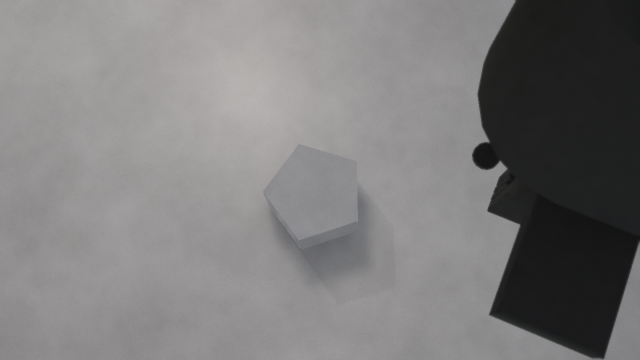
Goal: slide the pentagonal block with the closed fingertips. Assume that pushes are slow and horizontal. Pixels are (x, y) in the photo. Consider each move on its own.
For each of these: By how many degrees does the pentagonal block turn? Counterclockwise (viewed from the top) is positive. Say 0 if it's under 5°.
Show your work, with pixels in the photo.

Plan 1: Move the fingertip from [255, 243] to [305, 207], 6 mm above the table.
Center of mass: [315, 198]
Looking along the push, its line passes 1 mm left of the center of mass.
That leaves almost no lever to turn it.
Answer: 0

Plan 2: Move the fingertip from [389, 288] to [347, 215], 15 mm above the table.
Center of mass: [315, 198]
Looking along the push, its line passes 12 mm right of the center of mass.
Pushing on the right turns it counterclockwise.
Answer: 14

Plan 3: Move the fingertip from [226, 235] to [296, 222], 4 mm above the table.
Center of mass: [315, 198]
Looking along the push, its line passes 10 mm right of the center of mass.
Pushing on the right turns it counterclockwise.
Answer: 14

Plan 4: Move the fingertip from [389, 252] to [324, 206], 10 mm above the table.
Center of mass: [315, 198]
The line of the push goes through the center of mass.
That leaves almost no lever to turn it.
Answer: 0

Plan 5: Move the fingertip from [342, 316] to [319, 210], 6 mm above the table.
Center of mass: [315, 198]
Looking along the push, its line passes 1 mm right of the center of mass.
That leaves almost no lever to turn it.
Answer: 0
